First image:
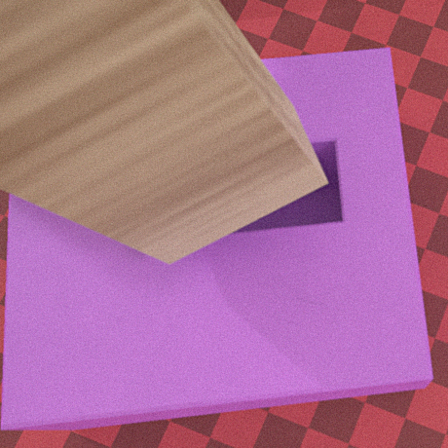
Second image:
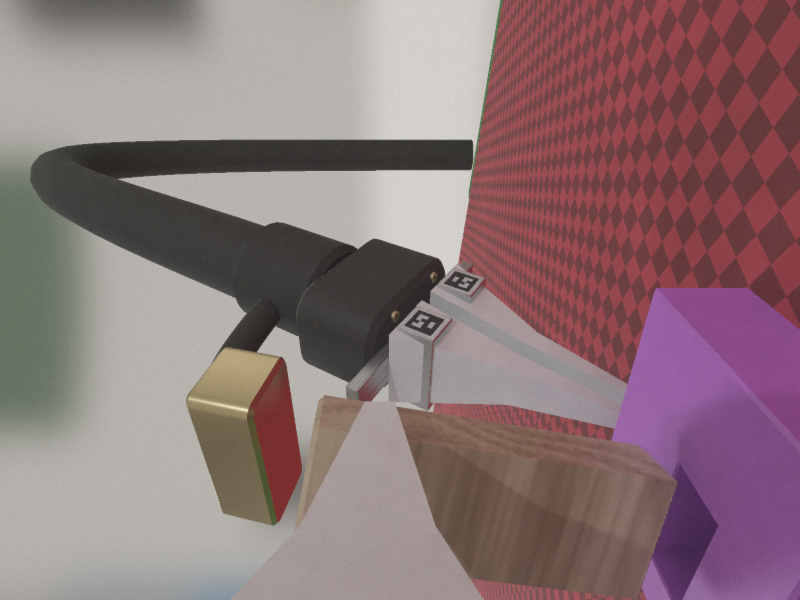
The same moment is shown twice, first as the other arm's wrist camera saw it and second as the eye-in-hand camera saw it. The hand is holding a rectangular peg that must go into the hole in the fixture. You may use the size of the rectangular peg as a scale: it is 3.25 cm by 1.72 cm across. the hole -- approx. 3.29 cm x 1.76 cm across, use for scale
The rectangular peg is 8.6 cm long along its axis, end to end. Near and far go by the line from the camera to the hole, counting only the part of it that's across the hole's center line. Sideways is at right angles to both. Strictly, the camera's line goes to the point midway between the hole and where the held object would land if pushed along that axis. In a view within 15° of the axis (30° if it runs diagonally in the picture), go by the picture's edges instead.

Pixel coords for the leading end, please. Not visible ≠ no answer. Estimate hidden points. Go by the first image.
(235, 186)
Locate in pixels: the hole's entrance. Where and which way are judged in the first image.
(256, 187)
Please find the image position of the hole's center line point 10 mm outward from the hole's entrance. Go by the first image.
(244, 165)
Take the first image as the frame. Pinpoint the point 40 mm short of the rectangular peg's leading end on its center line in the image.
(81, 59)
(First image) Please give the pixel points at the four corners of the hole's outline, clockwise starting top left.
(171, 155), (334, 139), (342, 220), (174, 237)
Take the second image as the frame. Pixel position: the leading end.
(641, 519)
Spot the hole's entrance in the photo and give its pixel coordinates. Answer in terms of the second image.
(676, 536)
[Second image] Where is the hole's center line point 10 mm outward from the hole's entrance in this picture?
(637, 536)
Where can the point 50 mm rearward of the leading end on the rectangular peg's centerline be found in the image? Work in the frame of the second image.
(453, 492)
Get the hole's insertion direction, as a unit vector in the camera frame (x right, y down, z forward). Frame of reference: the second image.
[1.00, 0.00, 0.00]
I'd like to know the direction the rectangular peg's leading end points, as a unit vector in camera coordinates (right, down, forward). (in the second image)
[0.98, 0.18, 0.11]
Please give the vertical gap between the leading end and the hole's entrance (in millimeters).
8.1 mm
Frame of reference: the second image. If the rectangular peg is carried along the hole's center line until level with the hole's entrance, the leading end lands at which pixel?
(673, 519)
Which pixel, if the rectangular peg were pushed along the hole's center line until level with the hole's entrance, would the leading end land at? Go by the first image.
(245, 203)
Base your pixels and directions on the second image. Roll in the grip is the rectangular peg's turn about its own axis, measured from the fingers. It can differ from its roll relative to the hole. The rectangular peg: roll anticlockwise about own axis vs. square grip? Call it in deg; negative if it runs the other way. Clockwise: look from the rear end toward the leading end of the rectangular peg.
5
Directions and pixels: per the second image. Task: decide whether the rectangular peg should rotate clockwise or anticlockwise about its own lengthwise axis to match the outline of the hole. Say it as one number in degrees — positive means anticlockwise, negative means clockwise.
-17
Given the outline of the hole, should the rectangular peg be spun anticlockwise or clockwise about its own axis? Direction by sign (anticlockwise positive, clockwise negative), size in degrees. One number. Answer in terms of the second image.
-17
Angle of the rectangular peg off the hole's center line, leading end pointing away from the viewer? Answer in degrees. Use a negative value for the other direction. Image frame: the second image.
10
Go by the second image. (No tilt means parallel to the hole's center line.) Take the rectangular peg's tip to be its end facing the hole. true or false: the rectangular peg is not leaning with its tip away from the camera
false
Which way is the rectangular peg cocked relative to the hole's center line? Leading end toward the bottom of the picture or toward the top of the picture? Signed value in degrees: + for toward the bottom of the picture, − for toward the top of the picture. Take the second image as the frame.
7
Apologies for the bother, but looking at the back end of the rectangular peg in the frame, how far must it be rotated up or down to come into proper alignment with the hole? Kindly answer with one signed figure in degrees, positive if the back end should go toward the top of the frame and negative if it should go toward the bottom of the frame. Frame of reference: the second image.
-7°
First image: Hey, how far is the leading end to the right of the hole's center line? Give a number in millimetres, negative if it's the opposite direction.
-3.4
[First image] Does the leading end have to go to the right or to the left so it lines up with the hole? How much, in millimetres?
right, 3.4 mm
